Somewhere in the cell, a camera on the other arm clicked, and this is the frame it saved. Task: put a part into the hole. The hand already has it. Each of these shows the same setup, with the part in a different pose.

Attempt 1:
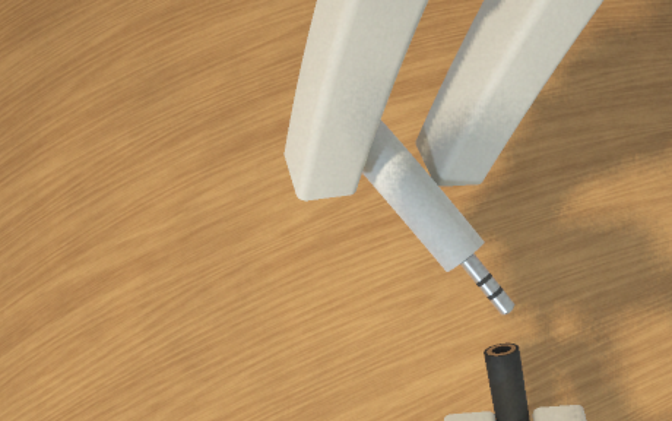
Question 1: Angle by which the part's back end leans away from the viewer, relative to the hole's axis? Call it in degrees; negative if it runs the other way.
3
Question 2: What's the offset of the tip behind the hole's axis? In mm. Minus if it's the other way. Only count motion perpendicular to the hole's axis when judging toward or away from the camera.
0.1
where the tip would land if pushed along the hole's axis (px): [515, 347]

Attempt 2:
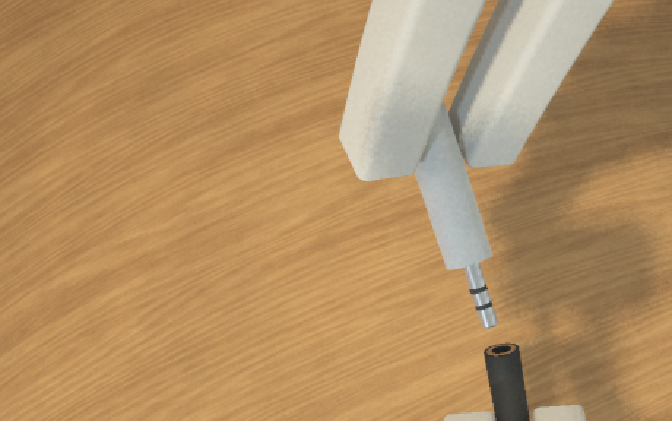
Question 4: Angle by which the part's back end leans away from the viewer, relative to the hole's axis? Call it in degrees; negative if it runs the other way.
2
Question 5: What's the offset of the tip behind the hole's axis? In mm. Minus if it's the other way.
0.7
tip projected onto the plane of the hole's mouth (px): [494, 349]

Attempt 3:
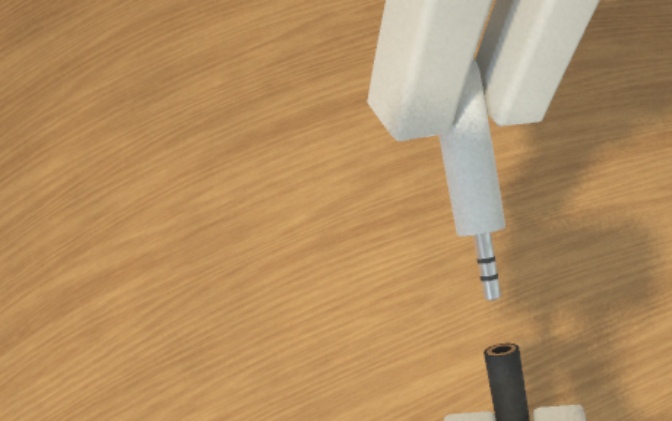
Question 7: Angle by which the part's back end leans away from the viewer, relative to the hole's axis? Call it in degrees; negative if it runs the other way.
0
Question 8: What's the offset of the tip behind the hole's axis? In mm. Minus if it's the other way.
0.0
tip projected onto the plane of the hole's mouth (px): [501, 349]

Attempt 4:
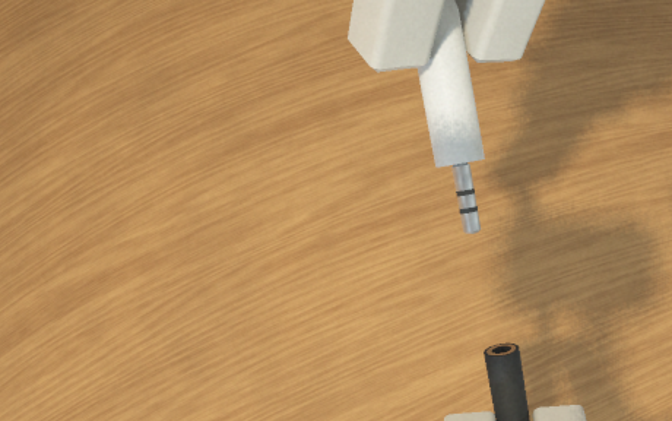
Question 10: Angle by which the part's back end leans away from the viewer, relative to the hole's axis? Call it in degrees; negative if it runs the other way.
0
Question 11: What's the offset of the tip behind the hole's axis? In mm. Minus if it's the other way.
2.5
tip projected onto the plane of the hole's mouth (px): [492, 347]

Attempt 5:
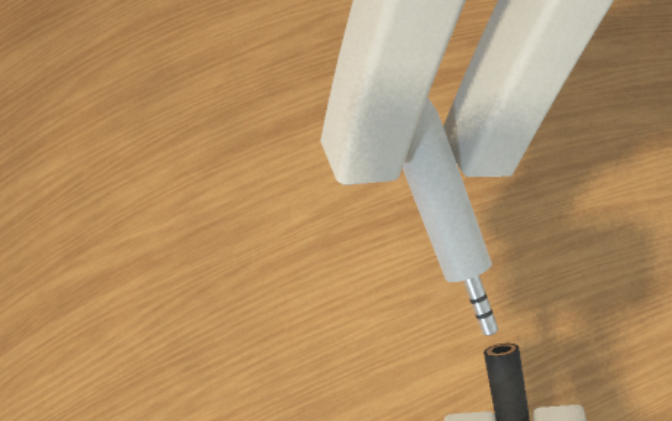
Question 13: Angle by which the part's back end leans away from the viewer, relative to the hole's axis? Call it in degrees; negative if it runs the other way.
-6
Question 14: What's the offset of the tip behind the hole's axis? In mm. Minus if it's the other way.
0.5
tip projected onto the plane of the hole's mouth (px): [493, 350]

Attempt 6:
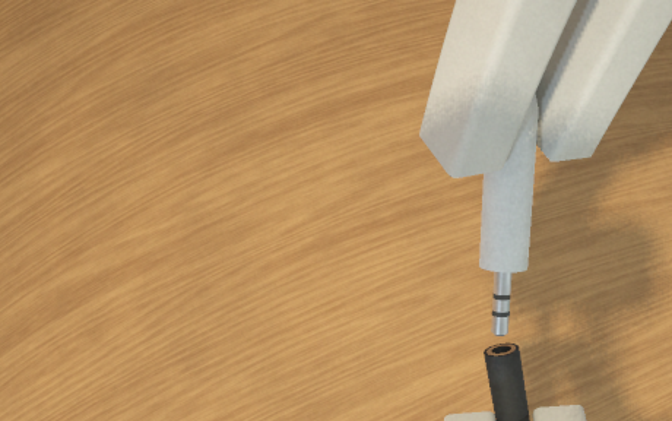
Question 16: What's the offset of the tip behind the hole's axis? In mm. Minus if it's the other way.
0.0
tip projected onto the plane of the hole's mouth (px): [502, 349]

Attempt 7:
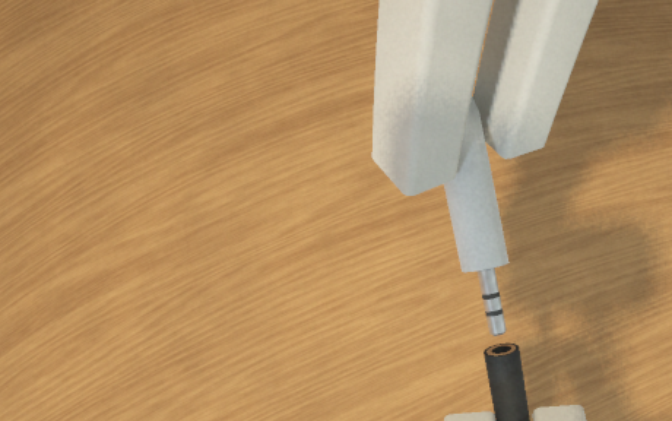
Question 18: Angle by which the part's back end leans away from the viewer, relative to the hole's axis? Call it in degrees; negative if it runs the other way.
6
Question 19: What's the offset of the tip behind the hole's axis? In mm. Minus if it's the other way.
0.0
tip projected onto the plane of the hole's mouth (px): [501, 349]

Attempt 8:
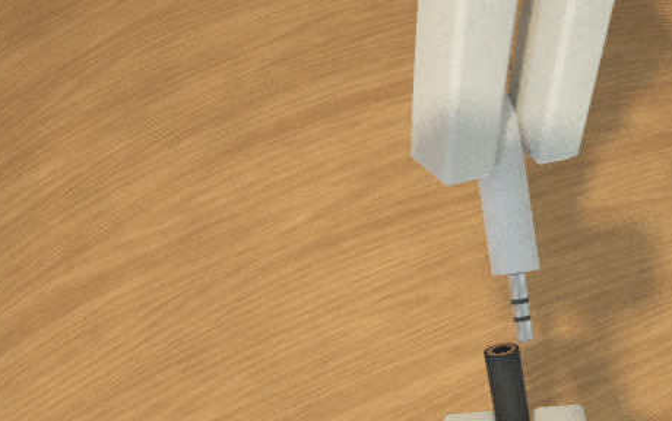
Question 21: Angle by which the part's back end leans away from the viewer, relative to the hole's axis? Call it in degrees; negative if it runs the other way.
11
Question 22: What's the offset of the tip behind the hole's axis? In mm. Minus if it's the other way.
-1.8
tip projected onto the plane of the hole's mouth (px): [526, 349]
